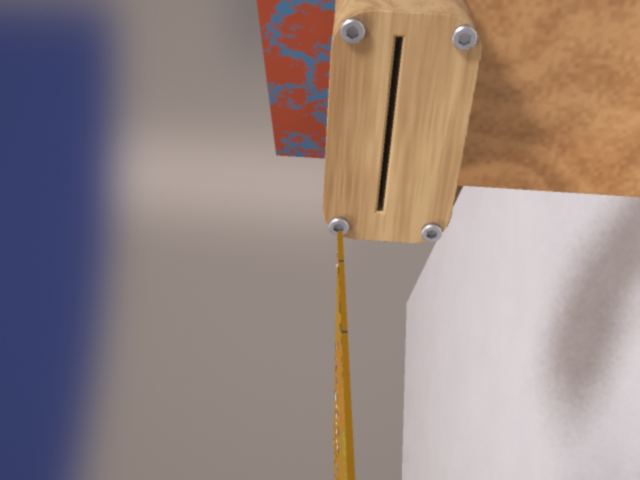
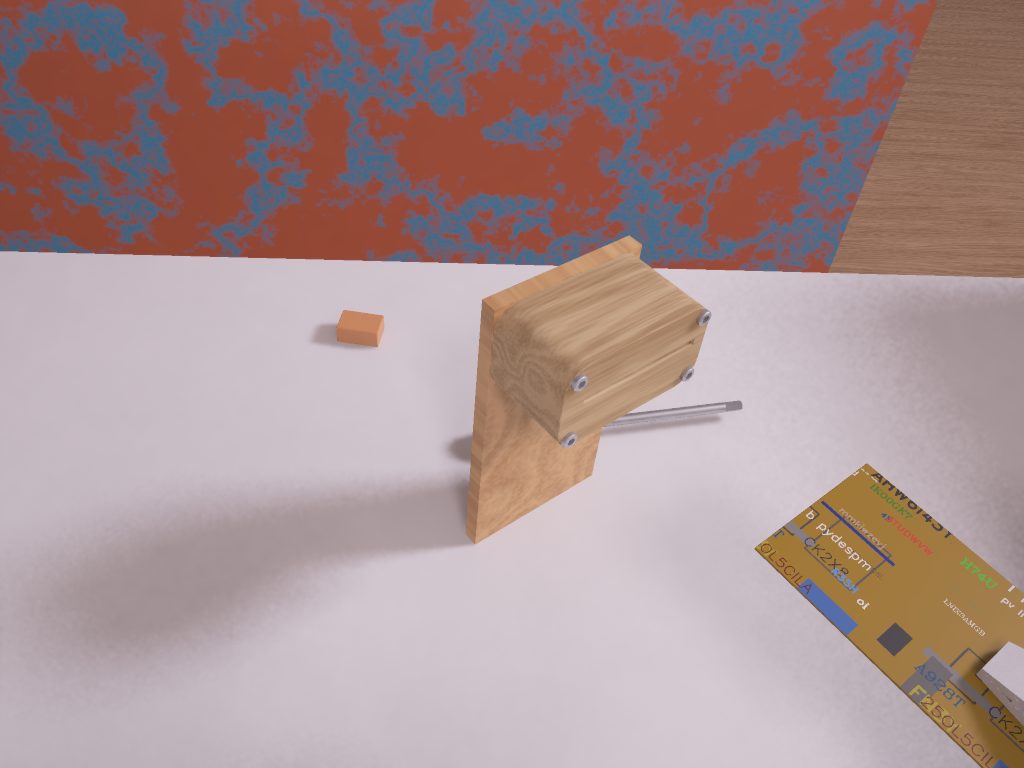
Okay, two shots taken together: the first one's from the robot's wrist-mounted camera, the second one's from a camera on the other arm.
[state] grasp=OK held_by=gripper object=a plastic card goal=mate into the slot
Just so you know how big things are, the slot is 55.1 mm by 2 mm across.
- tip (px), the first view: (337, 343)
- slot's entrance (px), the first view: (389, 132)
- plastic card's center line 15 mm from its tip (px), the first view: (339, 401)
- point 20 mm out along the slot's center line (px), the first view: (391, 165)
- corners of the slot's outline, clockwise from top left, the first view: (395, 38), (403, 39), (383, 211), (377, 211)
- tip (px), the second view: (812, 504)
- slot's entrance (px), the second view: (641, 370)
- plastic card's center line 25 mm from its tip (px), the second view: (878, 562)
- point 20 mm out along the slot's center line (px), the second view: (680, 402)
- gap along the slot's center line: 80.8 mm
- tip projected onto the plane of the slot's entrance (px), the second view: (632, 354)
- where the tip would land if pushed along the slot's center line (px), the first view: (347, 151)
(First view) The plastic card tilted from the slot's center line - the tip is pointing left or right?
left
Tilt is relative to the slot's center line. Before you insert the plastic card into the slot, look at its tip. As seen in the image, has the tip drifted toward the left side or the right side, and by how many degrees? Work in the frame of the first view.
The left side, 3 degrees
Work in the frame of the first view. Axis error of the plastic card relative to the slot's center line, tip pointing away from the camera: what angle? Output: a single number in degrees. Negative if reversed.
0
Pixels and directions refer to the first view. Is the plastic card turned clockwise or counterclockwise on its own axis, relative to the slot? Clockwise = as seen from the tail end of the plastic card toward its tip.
counterclockwise
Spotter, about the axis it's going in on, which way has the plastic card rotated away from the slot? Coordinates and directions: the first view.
Counterclockwise
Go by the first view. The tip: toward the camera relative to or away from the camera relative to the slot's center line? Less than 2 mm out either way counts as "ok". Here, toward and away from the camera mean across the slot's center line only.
away
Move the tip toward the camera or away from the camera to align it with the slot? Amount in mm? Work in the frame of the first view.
6.2 mm toward
